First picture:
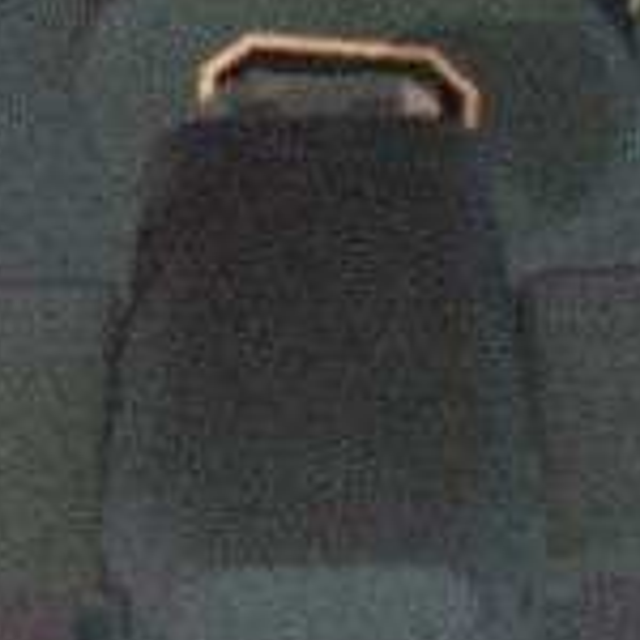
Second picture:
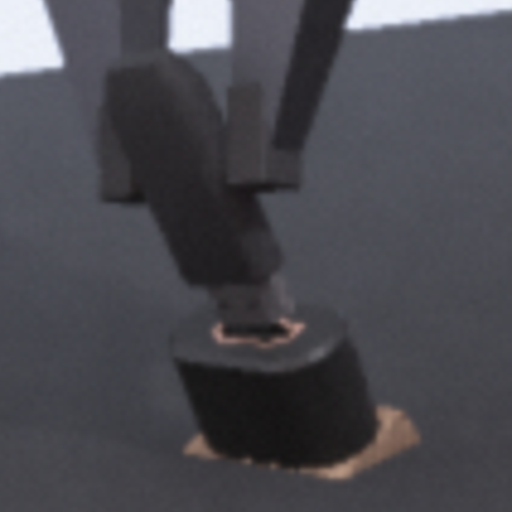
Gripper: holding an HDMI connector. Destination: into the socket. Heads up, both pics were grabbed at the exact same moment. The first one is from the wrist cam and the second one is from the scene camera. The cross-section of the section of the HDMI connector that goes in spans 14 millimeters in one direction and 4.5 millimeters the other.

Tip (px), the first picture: [316, 111]
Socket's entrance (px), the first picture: [338, 93]
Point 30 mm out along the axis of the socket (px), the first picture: [280, 354]
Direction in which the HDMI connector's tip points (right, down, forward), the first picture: [-0.02, -0.56, 0.83]
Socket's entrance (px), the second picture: [254, 331]
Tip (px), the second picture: [255, 319]
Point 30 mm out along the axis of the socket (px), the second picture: [198, 173]
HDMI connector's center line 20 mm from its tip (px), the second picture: [208, 214]
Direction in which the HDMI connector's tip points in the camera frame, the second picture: [0.39, 0.82, 0.42]
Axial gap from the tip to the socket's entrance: 2 mm
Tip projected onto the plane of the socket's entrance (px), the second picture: [259, 331]
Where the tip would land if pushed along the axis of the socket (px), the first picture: [320, 94]

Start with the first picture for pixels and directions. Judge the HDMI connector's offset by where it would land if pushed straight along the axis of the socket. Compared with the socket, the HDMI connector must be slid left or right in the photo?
Right

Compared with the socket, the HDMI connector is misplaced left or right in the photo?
Left

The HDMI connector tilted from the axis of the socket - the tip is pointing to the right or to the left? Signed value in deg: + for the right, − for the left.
-6

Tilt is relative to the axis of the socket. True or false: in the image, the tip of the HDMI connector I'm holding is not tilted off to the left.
False

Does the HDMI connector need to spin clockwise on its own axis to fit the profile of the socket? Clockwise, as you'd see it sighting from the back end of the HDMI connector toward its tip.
Yes

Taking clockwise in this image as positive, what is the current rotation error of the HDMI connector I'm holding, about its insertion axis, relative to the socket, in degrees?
-4°

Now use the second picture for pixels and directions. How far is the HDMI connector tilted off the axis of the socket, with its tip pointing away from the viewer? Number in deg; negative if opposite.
-5

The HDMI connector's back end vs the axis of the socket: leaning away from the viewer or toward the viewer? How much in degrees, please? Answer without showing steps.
5° away
